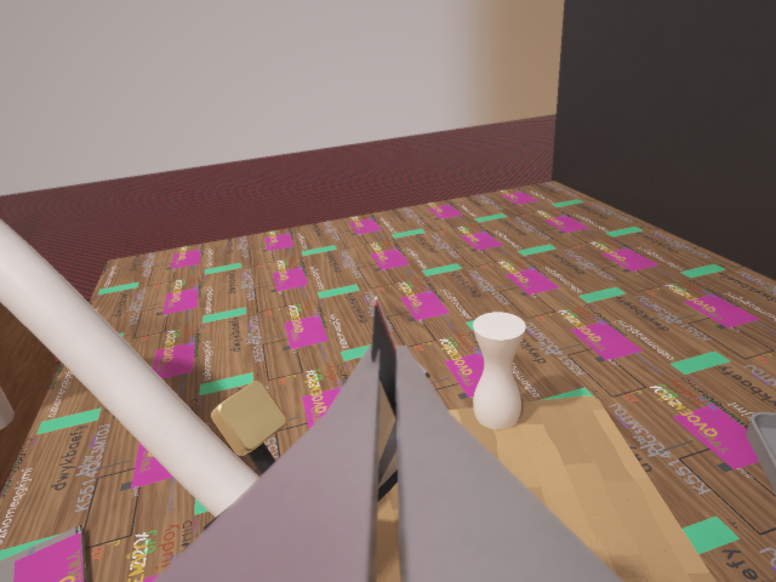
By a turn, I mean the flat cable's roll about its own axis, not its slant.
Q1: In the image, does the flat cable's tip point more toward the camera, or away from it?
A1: Away

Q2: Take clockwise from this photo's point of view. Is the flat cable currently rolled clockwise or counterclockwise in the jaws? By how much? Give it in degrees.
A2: 20° counterclockwise

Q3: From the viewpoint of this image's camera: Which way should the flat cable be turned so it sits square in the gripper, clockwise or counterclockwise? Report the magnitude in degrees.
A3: 20° clockwise

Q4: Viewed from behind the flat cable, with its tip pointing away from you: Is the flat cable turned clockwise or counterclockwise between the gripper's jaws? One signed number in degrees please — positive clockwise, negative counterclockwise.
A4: -20

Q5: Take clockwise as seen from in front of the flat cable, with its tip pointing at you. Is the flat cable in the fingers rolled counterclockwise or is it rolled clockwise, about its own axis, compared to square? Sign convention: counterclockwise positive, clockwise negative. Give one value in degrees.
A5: -20
